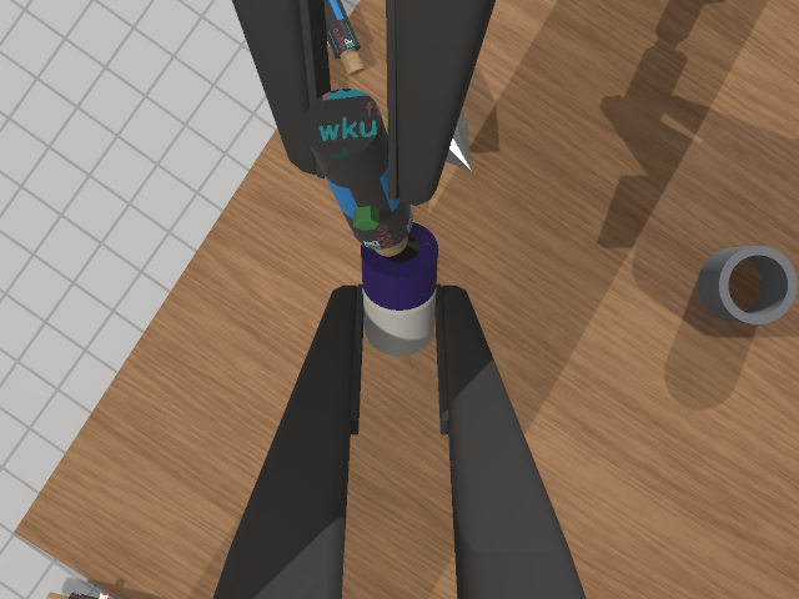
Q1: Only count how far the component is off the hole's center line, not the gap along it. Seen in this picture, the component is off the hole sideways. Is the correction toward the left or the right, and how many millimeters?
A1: Toward the right, 1.6 mm

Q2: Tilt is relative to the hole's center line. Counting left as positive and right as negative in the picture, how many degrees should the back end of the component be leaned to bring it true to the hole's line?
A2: -9°

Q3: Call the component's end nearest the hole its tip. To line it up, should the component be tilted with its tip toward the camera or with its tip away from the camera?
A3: Tilt it 19° with its tip toward the camera.

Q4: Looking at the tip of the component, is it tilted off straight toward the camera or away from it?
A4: Away
